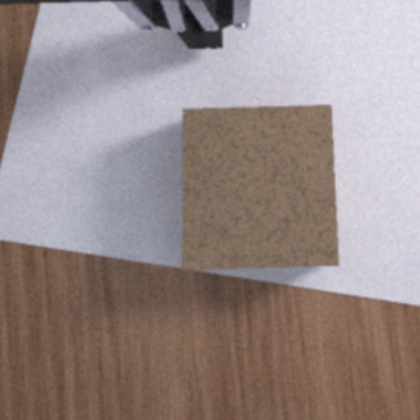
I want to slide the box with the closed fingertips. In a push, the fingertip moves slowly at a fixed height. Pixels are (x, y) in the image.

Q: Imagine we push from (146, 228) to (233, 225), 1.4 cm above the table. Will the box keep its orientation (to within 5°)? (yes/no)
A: no

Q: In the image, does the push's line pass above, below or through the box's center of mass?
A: Below it

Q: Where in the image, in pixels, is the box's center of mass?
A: (259, 186)
